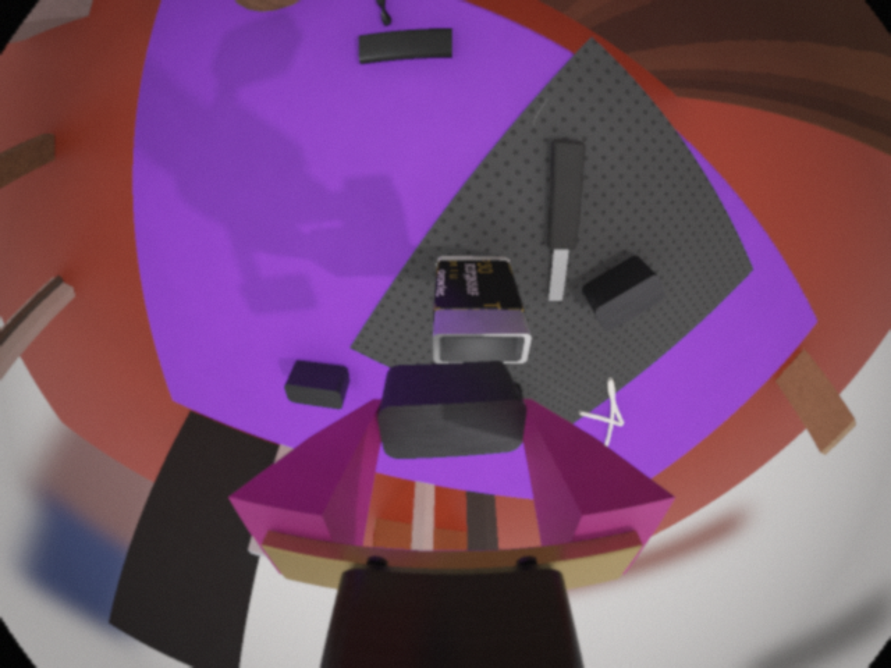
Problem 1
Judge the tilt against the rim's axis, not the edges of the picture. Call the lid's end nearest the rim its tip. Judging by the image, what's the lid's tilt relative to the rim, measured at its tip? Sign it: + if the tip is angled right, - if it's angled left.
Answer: -5°
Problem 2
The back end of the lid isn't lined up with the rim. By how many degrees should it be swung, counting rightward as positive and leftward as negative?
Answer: -5°
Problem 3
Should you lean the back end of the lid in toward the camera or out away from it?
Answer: away
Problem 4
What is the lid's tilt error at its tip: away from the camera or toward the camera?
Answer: The tip is off by 16° away from the camera.
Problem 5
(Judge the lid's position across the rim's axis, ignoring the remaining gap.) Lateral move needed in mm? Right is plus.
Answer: 18 mm
